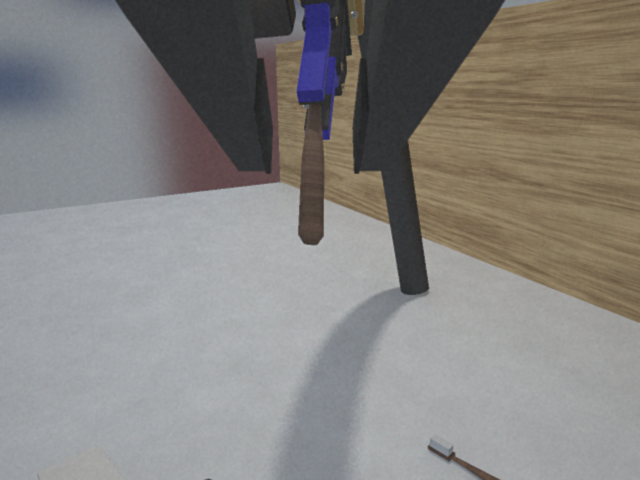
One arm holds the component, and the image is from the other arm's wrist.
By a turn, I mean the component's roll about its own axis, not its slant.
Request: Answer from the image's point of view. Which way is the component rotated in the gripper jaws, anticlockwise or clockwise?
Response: Clockwise
